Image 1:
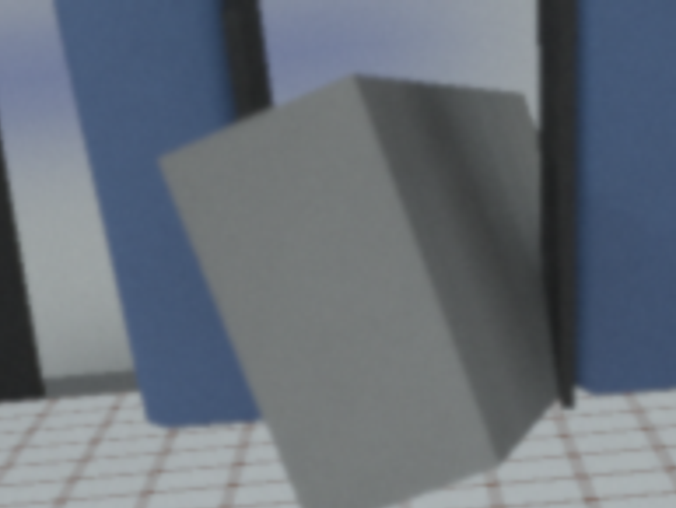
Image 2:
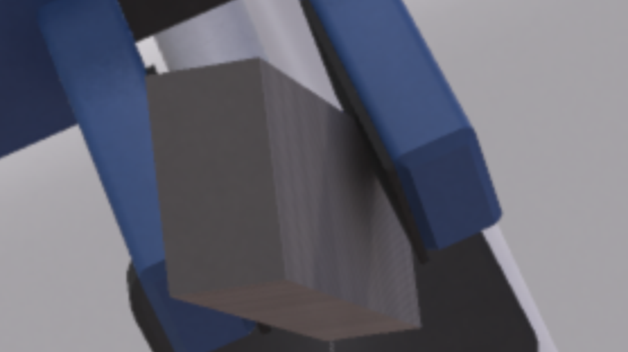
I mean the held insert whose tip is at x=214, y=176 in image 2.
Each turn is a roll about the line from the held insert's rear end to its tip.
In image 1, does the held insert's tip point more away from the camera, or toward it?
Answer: Away
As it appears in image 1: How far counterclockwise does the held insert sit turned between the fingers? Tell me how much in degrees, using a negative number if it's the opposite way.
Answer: +17
